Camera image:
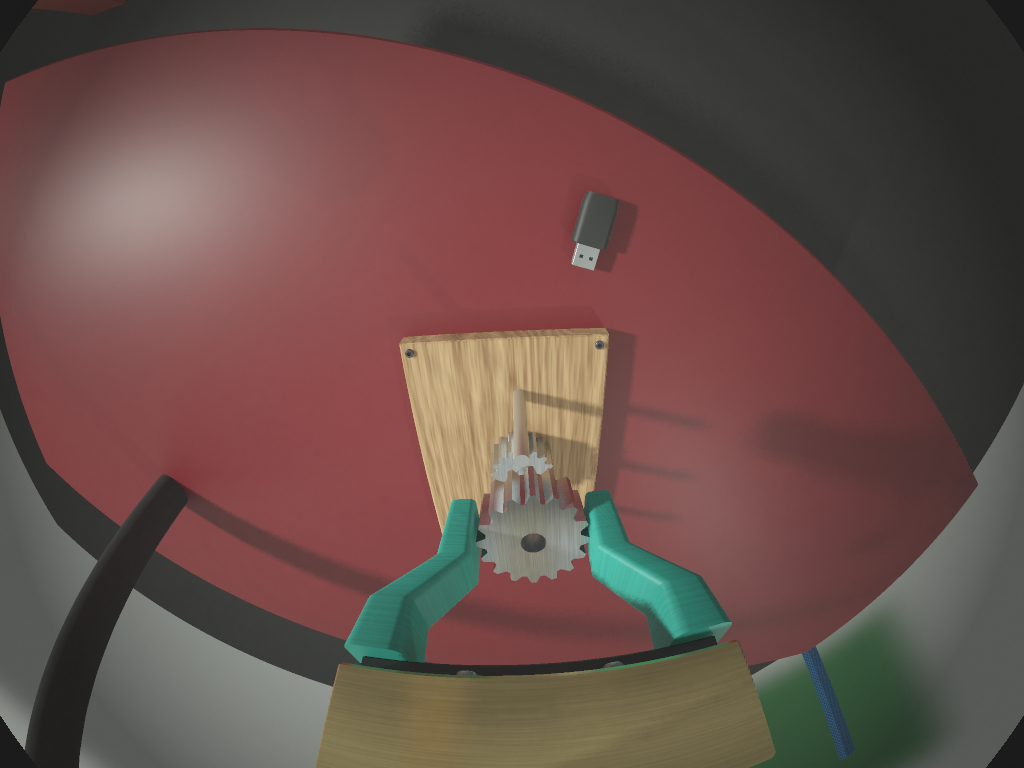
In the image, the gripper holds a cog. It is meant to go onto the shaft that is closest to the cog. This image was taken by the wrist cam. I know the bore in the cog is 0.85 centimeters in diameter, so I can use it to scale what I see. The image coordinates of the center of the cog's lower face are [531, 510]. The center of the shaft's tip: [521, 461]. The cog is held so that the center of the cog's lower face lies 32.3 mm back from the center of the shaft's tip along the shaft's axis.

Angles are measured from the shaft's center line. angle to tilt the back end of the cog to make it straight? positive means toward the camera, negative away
-14°

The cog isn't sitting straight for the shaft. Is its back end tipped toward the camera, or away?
Toward

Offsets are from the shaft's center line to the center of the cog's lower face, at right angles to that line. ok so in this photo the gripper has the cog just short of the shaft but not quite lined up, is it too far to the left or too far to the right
too far to the right

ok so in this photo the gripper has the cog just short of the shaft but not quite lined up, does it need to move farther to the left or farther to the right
farther to the left

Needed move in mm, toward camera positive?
-2.9 mm

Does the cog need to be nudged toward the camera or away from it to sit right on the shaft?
Away from it

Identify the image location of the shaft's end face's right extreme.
[529, 460]

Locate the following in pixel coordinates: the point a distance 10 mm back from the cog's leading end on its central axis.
[532, 526]

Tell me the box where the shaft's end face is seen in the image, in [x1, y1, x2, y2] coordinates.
[513, 454, 529, 467]

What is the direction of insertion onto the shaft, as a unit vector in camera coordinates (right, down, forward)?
[0.00, -0.48, 0.88]

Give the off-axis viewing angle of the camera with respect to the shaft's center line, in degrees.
41

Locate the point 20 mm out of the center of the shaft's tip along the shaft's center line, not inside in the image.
[523, 493]

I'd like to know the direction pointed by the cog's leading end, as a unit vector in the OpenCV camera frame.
[0.00, -0.26, 0.96]

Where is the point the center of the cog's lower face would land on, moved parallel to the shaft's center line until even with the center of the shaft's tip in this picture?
[527, 455]
